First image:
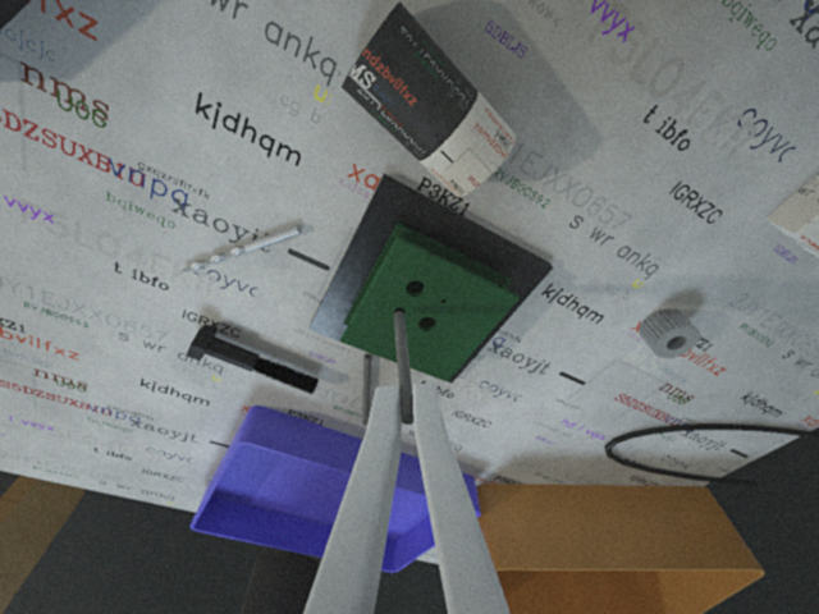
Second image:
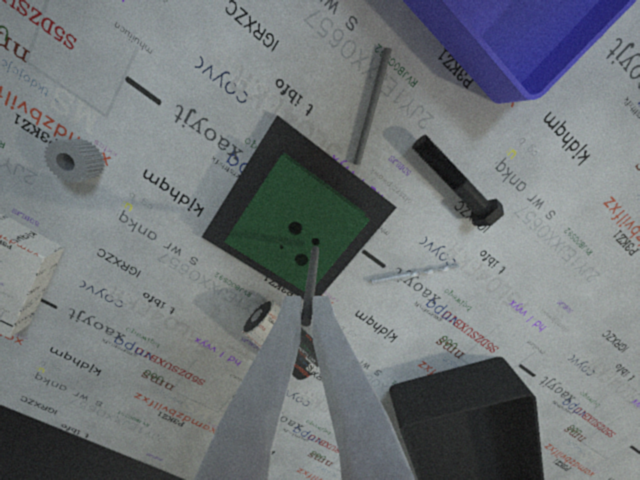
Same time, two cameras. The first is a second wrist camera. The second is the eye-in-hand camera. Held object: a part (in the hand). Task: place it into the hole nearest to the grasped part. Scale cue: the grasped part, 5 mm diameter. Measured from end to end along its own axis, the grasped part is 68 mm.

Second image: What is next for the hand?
Swing the part's tail end 4 degrees to the right and 5 degrees toward the viewer, pivoting on its tip. Move the part 0.3 cm toward the viewer. Then guide it straight in.
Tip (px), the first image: x=399, y=315
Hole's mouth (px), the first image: x=399, y=312
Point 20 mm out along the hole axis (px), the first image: x=399, y=337
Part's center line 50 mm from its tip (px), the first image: x=405, y=383
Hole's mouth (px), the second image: x=315, y=242
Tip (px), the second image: x=315, y=249
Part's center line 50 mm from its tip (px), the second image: x=309, y=296
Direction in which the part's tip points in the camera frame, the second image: [0.05, -0.46, 0.88]
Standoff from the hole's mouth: 0.6 cm
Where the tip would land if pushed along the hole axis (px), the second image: x=315, y=245
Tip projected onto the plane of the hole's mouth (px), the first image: x=399, y=308
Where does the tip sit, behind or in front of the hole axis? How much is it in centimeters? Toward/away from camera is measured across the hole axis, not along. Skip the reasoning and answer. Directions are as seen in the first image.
In front, 0.3 cm
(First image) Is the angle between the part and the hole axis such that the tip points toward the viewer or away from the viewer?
Away
